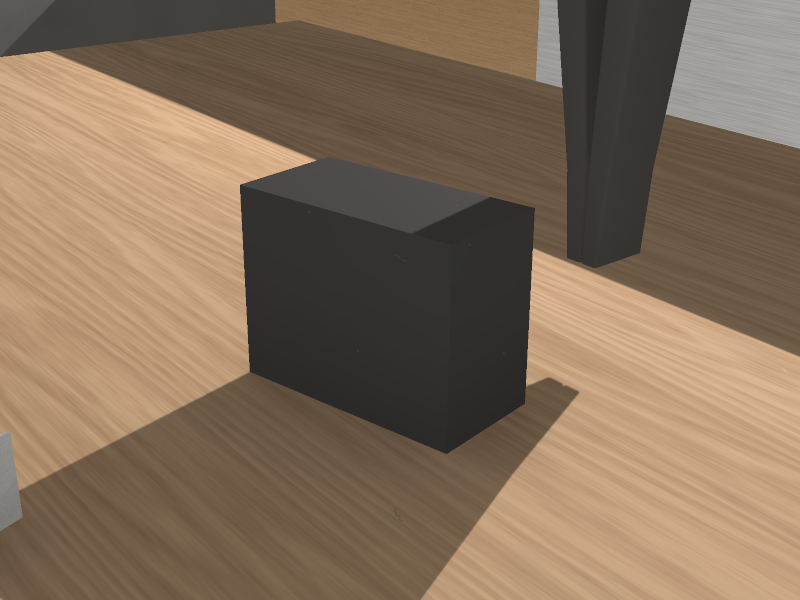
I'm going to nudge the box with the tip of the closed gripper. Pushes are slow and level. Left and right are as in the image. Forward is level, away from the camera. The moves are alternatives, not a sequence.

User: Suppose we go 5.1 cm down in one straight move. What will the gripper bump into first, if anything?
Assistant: The table

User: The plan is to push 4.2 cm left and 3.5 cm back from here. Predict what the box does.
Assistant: It slides, and turns clockwise by about 25° (seen from above).

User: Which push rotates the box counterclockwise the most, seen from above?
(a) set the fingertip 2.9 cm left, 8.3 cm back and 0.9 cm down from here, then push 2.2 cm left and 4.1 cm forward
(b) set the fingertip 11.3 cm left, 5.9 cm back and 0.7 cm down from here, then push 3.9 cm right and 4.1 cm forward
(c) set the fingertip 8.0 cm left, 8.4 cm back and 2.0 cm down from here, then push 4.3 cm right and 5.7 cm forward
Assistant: (c)
